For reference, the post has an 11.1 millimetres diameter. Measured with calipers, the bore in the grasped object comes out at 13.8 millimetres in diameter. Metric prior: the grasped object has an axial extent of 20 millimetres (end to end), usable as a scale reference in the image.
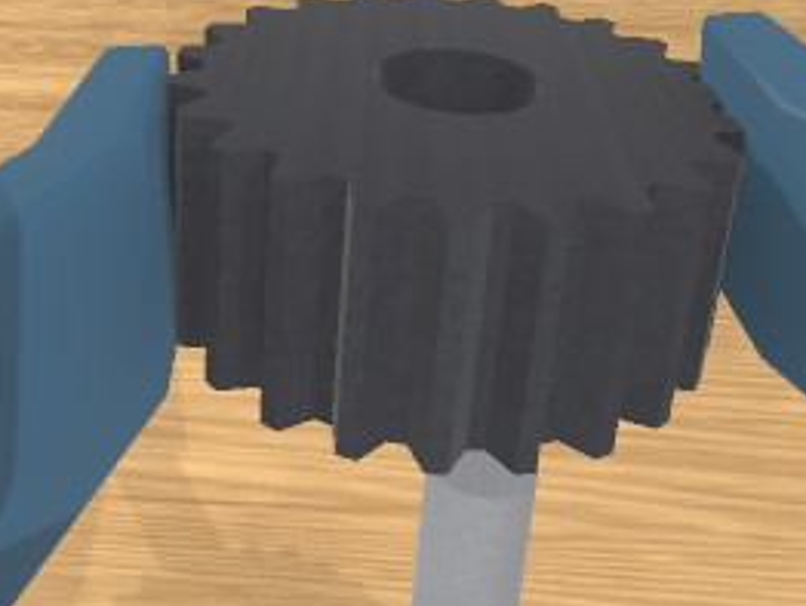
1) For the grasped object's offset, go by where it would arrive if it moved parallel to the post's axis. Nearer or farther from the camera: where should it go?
farther
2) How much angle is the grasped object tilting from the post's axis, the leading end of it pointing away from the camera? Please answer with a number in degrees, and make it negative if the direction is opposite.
0
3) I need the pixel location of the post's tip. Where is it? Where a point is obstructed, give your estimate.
(482, 457)
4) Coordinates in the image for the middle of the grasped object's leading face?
(436, 288)
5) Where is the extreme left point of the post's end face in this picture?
(427, 449)
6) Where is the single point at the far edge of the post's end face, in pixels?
(485, 421)
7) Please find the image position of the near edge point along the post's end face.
(479, 497)
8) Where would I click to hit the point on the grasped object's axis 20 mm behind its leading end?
(457, 80)
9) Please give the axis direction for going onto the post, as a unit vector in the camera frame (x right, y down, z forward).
[-0.07, 0.93, 0.35]
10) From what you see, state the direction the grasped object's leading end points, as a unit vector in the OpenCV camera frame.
[-0.07, 0.93, 0.35]
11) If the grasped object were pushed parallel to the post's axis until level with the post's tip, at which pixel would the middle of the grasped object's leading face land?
(417, 483)
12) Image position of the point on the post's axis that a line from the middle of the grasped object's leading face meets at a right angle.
(506, 268)
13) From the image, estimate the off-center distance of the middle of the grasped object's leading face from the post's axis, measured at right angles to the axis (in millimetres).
8 mm
